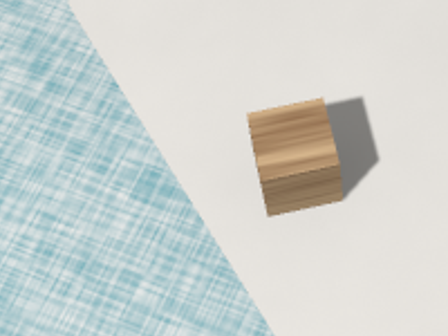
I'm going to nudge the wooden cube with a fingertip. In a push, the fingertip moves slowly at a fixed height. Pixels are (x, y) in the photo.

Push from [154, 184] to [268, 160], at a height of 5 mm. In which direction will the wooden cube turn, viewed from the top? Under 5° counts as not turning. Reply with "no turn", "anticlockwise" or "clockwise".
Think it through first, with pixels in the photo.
In the photo, it goes mostly right.
The center of mass is at [295, 157]. Projected to the push's height, it's at [296, 167].
The push's line passes above the center of mass.
Pushing right, above the center of mass, turns it clockwise.
Answer: clockwise
